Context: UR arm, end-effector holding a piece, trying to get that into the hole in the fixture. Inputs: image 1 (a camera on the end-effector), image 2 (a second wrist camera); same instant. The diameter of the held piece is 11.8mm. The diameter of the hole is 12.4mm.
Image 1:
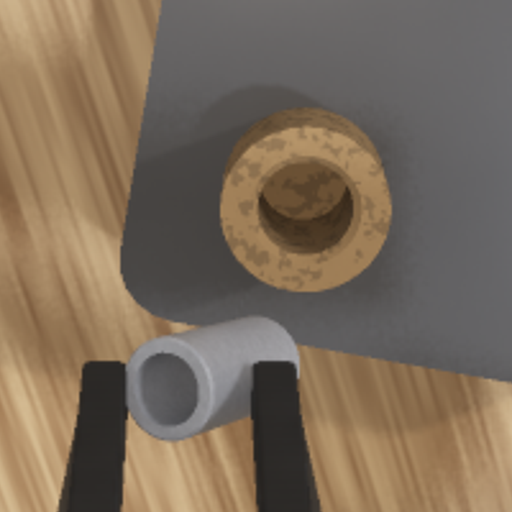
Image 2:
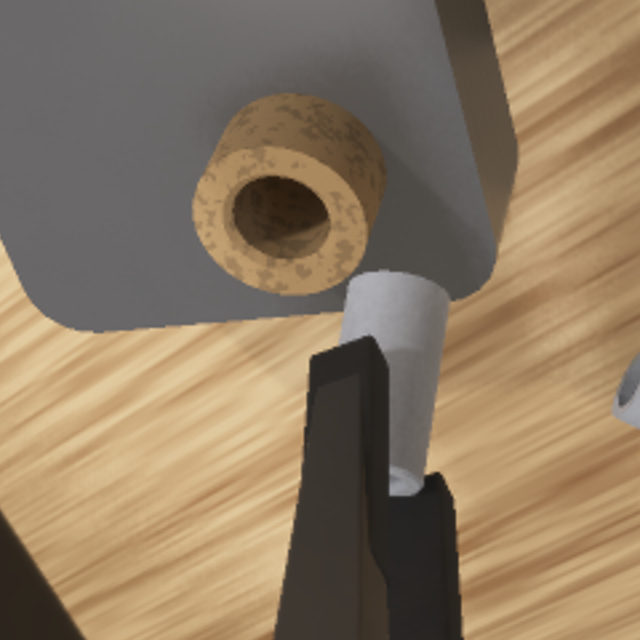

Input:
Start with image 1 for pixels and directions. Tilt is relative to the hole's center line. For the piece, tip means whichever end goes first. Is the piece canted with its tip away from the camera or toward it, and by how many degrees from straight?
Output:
Tip away from the camera, 12.1°
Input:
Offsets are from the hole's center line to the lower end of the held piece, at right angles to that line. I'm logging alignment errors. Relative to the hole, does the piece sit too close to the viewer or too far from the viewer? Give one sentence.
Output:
It sits too far from the viewer.
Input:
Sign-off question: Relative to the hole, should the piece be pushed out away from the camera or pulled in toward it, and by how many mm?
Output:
In toward the camera, 16 mm
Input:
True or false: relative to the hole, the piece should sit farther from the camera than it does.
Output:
False
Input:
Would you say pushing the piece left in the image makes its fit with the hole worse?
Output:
Yes
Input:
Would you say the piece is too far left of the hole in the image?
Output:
Yes
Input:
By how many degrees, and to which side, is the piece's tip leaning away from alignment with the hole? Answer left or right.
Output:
25.7 degrees, right
